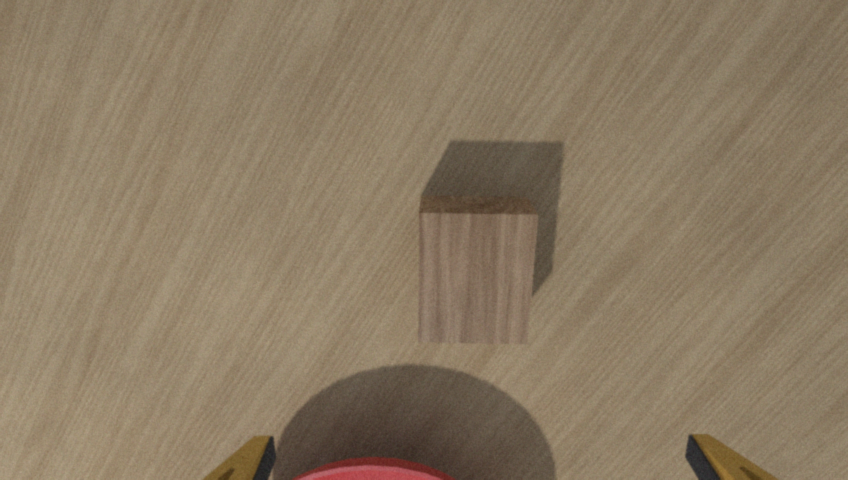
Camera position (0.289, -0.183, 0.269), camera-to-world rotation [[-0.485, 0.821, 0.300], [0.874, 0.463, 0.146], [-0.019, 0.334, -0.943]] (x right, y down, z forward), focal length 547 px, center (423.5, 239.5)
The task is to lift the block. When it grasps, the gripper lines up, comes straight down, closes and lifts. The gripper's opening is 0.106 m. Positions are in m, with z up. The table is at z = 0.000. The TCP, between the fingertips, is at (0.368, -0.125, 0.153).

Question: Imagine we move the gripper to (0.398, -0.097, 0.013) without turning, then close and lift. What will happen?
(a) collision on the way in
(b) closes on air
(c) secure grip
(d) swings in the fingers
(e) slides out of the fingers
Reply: c

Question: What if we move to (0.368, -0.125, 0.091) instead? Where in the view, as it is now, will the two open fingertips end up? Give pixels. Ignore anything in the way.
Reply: (321, 330) and (612, 328)

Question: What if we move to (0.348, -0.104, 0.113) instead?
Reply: (395, 344) and (726, 341)
